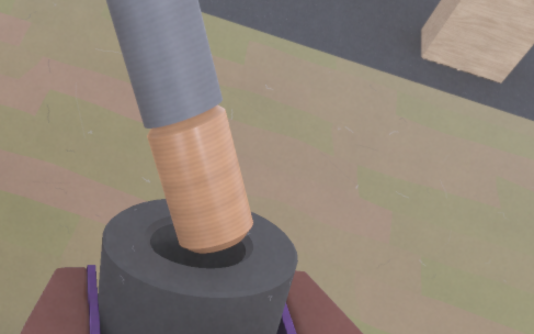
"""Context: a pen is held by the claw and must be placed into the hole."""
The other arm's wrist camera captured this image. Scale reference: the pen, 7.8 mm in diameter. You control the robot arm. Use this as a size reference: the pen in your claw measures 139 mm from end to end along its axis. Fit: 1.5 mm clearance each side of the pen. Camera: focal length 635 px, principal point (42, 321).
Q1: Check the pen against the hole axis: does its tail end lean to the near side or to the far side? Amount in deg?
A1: far side, 6°
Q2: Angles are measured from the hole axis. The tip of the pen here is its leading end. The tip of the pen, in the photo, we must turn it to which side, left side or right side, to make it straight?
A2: left
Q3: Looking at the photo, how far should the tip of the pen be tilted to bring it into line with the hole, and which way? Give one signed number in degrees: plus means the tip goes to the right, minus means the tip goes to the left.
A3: -24°
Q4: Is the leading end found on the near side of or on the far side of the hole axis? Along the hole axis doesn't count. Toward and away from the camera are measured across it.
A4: near side
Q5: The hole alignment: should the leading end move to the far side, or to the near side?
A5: far side
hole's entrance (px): (198, 239)
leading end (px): (217, 240)
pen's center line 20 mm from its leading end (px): (165, 49)
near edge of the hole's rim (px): (193, 263)
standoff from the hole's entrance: 2.4 mm
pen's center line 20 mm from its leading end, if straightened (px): (258, 40)
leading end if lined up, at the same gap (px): (201, 220)
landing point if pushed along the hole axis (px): (213, 260)
